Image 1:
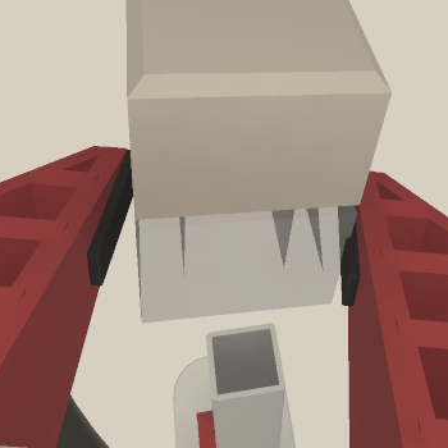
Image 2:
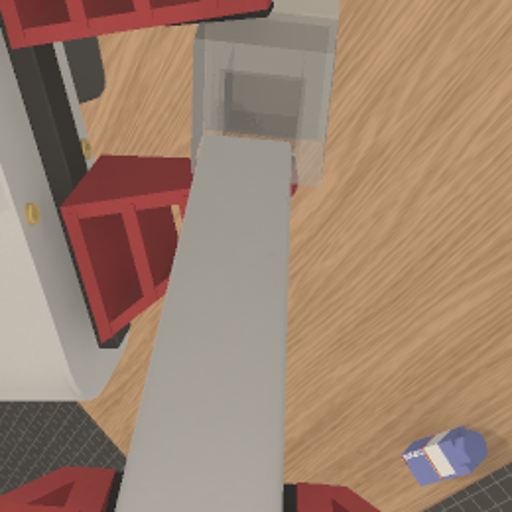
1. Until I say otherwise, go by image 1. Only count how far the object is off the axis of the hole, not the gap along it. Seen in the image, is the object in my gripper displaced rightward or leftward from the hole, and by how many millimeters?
Rightward, 5 mm
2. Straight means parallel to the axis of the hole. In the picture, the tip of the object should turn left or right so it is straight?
right
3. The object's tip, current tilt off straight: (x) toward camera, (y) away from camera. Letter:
x
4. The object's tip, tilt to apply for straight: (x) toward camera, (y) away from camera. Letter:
y
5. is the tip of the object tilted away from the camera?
no
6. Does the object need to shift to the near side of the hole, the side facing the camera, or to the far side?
near
